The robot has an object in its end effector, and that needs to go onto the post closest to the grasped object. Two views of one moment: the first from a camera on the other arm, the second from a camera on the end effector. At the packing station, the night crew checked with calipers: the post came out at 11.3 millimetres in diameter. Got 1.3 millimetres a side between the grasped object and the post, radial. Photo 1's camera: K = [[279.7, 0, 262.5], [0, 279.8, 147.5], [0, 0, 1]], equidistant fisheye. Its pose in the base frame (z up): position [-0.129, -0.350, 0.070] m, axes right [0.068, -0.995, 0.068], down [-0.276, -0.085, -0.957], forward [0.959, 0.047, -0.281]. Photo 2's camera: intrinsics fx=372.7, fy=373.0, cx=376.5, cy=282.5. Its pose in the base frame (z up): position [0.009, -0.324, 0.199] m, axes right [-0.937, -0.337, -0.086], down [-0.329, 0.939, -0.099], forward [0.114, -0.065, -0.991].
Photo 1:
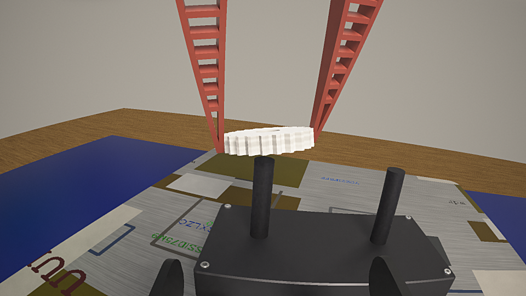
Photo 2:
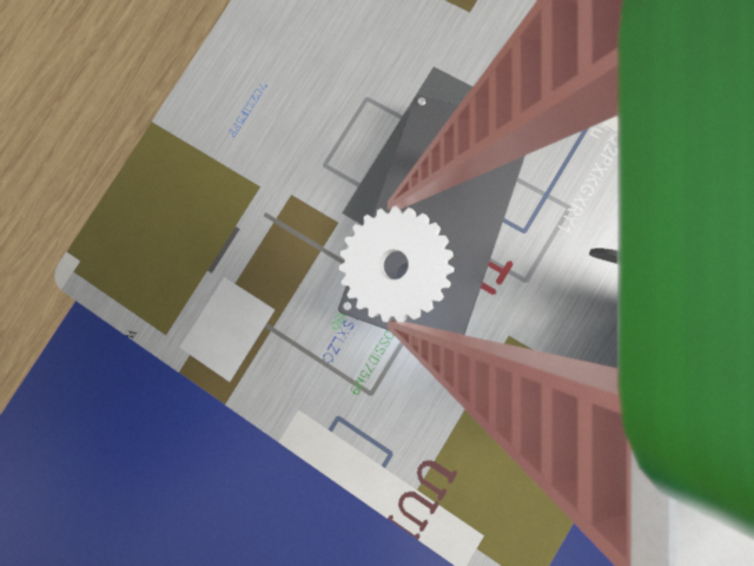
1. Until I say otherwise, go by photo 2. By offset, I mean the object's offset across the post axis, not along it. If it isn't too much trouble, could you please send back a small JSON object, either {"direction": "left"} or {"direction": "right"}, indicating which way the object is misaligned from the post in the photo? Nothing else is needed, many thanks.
{"direction": "left"}
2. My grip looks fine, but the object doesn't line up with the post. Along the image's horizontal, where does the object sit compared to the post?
To the left of it.
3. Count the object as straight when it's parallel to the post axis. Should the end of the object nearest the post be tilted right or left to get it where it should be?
left
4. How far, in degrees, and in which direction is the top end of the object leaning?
10° to the left
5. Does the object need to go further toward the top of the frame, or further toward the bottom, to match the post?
Further toward the bottom
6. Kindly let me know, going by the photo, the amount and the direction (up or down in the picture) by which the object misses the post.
Up, 4 mm
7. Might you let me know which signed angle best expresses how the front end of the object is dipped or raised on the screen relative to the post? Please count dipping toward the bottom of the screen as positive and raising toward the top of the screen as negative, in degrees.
-6°
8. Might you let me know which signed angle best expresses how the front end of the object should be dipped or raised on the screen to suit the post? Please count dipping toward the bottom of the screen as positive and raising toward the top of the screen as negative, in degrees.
+6°
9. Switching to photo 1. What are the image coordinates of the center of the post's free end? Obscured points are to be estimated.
(264, 159)
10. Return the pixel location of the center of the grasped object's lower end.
(268, 147)
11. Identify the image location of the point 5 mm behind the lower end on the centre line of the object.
(268, 138)
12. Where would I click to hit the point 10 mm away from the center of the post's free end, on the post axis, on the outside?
(265, 142)
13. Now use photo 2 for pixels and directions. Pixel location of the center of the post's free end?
(408, 274)
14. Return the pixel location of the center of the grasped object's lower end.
(397, 265)
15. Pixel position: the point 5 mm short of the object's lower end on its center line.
(395, 265)
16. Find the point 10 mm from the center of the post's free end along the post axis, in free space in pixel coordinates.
(408, 271)
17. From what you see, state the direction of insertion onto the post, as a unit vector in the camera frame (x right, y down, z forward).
[0.09, 0.10, 0.99]
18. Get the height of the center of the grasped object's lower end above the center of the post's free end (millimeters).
5
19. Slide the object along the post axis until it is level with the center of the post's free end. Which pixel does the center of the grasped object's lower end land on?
(398, 267)
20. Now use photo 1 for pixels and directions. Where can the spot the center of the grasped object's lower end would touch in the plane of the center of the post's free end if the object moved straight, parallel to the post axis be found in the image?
(268, 156)
